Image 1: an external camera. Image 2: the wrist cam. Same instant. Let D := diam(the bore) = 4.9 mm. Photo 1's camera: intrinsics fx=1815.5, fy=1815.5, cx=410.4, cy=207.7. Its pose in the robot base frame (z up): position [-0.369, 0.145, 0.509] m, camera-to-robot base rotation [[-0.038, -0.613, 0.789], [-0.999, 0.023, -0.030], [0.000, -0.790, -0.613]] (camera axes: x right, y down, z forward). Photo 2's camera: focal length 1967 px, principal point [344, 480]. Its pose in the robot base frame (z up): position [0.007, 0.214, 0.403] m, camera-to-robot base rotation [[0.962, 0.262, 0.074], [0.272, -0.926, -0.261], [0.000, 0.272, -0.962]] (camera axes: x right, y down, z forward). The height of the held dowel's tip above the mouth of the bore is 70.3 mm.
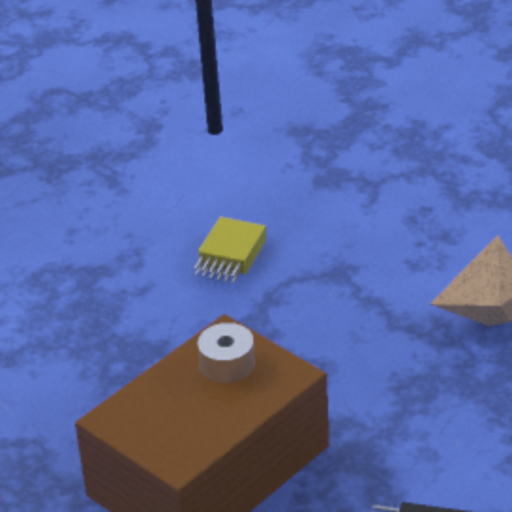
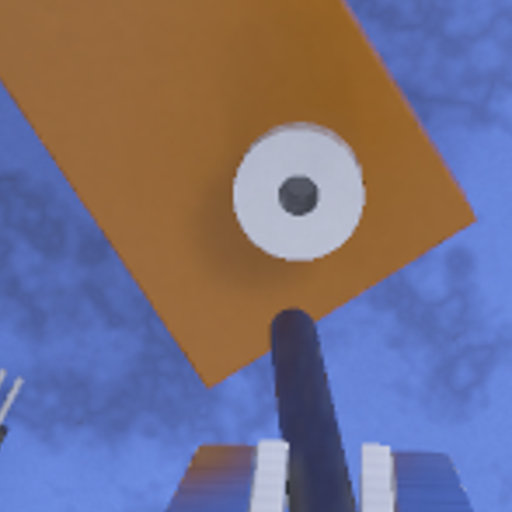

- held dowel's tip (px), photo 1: [215, 132]
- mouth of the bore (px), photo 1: [225, 341]
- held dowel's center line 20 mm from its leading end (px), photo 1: [209, 64]
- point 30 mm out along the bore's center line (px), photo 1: [218, 258]
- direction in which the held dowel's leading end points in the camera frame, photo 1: [0.01, 0.82, 0.57]
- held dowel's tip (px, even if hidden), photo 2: [292, 330]
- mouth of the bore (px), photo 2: [298, 195]
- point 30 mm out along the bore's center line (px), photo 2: [292, 233]
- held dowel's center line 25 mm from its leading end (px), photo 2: [304, 400]
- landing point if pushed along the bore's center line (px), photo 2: [307, 213]
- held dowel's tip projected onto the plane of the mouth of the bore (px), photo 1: [231, 337]
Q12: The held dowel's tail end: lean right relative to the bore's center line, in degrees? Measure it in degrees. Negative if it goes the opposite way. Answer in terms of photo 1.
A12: 0
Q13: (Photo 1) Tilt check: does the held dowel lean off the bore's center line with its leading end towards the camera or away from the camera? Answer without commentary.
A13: towards
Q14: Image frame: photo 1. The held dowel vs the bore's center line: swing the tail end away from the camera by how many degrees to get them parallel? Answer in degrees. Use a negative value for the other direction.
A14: -3
